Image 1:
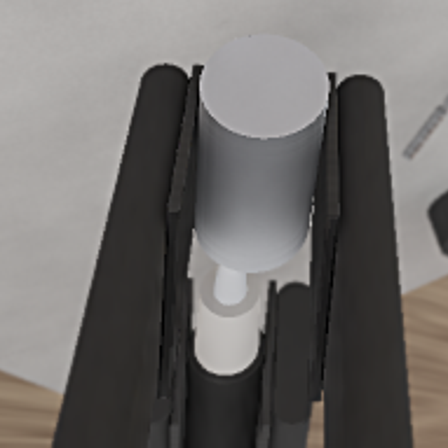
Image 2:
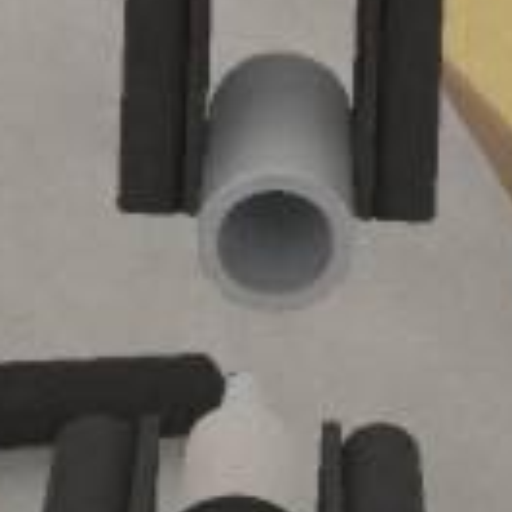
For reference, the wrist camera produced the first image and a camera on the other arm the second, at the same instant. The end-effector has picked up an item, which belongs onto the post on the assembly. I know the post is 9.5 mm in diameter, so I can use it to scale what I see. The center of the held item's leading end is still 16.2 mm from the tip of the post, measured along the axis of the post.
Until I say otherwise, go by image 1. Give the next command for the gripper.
Shift the item 2.3 mm left and 6.0 mm to the far side. Then push it straight on.
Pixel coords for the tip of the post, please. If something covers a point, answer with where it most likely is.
(232, 249)
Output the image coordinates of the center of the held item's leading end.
(252, 222)
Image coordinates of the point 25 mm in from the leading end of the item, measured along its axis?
(263, 104)
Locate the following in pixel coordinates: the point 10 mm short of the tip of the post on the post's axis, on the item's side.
(235, 208)
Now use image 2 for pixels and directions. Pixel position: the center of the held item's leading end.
(275, 243)
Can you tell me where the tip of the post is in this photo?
(243, 388)
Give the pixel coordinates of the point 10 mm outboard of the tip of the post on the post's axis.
(245, 333)
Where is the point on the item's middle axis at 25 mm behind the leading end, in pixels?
(280, 131)
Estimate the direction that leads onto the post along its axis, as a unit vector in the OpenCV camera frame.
[0.12, 0.36, -0.92]
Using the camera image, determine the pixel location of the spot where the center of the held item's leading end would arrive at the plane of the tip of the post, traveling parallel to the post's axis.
(273, 325)
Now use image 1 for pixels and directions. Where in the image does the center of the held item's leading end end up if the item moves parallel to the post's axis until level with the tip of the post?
(246, 289)
